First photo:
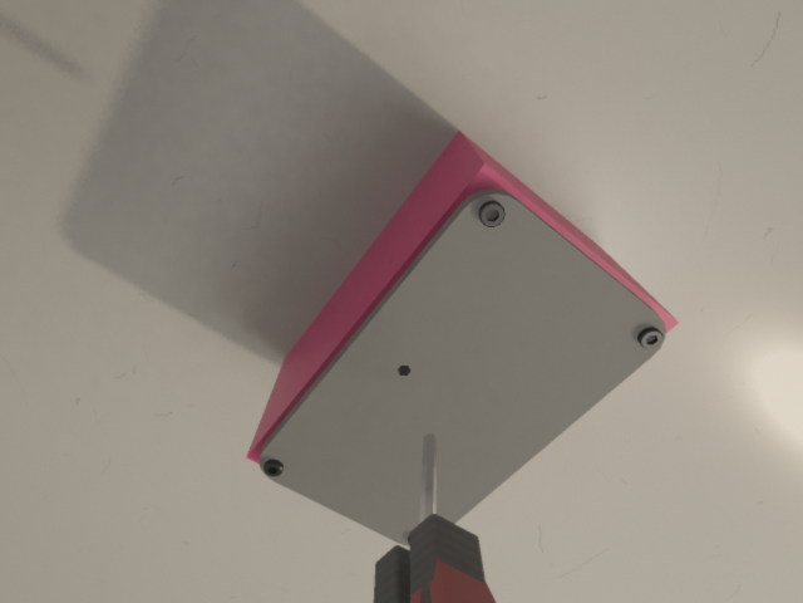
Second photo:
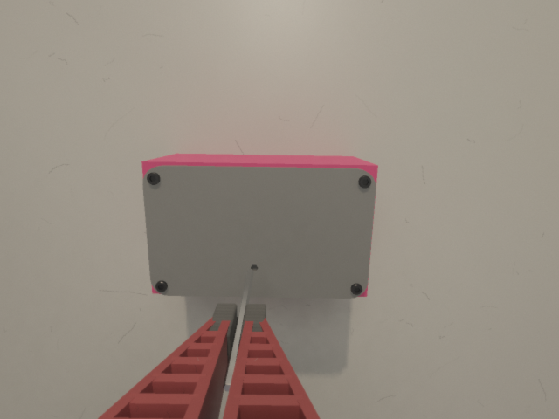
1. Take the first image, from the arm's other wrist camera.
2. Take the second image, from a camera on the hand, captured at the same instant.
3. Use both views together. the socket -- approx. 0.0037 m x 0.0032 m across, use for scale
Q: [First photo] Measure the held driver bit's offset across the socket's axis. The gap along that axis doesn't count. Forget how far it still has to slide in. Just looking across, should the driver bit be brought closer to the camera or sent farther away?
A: closer
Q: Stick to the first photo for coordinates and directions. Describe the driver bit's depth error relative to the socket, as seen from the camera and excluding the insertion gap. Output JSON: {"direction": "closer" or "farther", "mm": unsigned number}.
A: {"direction": "farther", "mm": 4.6}
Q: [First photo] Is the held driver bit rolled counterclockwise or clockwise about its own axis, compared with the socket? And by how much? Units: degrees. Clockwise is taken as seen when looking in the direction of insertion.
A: Hard to tell from this view: probably between 19° clockwise and 12° counterclockwise. A closer look or another angle would help.
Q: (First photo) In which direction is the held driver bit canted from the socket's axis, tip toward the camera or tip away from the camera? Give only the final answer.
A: away
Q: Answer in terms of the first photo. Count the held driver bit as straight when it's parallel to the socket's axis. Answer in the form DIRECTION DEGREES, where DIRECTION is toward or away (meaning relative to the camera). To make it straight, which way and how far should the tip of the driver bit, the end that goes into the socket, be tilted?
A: toward 4
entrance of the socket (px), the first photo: [404, 370]
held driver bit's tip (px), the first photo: [430, 438]
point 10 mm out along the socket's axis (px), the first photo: [404, 394]
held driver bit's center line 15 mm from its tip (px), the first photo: [428, 487]
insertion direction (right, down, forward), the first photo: [0.00, -0.46, 0.89]
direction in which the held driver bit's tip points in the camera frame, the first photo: [0.07, -0.39, 0.92]
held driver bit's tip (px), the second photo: [250, 271]
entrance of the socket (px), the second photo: [254, 268]
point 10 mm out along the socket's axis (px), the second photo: [252, 276]
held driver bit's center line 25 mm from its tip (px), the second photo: [243, 307]
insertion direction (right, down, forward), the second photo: [0.00, -0.23, 0.97]
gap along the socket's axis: 20.3 mm
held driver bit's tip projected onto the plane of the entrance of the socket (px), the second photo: [254, 253]
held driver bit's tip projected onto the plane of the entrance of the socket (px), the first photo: [426, 383]
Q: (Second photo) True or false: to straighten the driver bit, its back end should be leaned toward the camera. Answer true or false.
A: true
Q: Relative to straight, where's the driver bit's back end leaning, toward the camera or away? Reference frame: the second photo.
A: It's leaning away from the camera.
